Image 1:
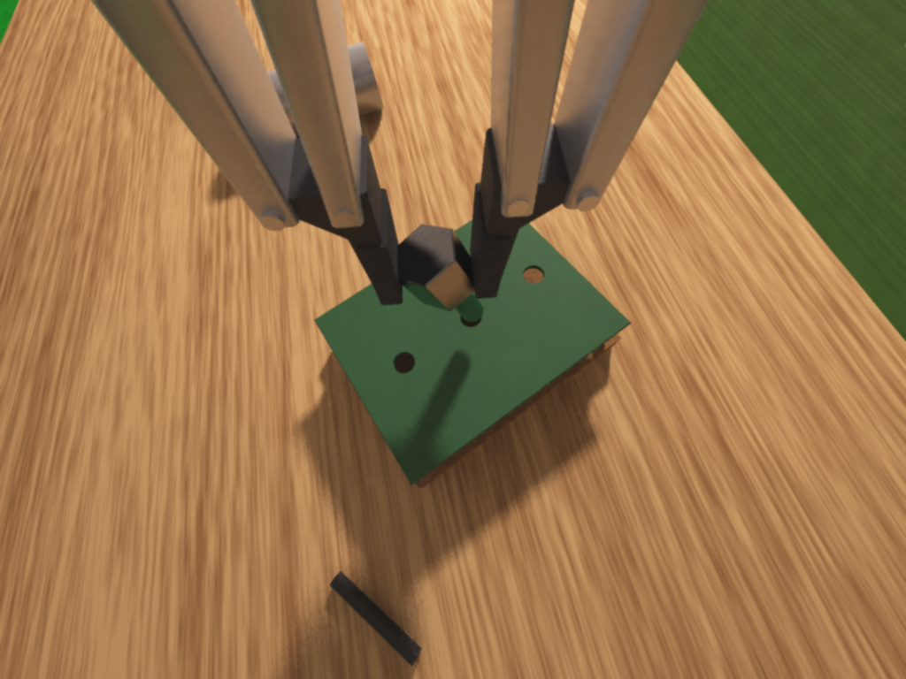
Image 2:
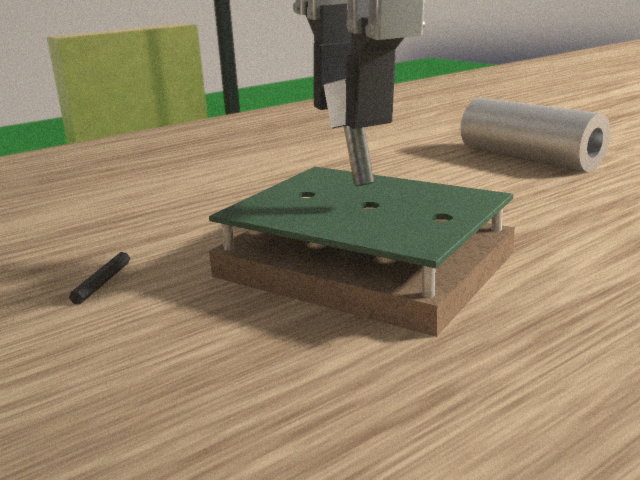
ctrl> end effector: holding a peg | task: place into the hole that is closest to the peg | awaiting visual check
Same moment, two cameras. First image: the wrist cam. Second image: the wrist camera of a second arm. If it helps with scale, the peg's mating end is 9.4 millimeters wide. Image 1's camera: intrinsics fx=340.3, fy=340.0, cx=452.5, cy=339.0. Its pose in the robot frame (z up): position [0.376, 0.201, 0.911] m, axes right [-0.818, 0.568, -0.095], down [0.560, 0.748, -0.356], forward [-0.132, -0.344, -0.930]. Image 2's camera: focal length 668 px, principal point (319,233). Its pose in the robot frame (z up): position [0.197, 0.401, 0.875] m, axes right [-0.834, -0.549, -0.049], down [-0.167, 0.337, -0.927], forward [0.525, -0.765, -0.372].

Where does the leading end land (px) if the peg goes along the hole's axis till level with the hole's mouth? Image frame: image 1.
(474,322)
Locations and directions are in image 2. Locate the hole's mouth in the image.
(369,205)
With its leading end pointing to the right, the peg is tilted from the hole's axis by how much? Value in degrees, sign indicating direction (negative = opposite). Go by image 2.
8.5
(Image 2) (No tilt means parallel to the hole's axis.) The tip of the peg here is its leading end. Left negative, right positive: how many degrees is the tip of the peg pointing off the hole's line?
8.5°
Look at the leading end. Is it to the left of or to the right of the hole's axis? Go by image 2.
left
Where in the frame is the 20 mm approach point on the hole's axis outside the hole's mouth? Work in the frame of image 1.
(468,296)
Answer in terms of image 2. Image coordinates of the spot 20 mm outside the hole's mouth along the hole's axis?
(368,164)
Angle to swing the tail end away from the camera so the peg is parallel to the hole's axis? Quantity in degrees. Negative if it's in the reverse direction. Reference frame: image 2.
-14.1
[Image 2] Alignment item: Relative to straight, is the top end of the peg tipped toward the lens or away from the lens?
The top end is tipped 14.1° away from the lens.
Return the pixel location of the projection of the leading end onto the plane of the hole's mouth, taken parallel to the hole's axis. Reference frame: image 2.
(364,207)
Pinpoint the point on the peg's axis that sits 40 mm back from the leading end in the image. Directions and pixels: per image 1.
(433,265)
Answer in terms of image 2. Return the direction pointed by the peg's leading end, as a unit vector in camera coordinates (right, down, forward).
[0.18, 0.98, 0.12]
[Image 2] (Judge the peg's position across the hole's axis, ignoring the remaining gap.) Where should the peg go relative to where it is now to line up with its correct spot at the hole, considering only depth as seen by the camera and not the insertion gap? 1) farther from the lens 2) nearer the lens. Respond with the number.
1
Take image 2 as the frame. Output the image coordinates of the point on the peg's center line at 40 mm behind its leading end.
(348,97)
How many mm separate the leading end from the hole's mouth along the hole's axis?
11.0 mm
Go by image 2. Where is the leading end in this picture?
(364,184)
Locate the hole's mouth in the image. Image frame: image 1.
(470,317)
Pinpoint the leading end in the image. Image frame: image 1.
(473,312)
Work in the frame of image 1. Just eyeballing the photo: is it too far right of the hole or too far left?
It's too far right.
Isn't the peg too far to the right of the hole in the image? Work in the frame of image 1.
Yes
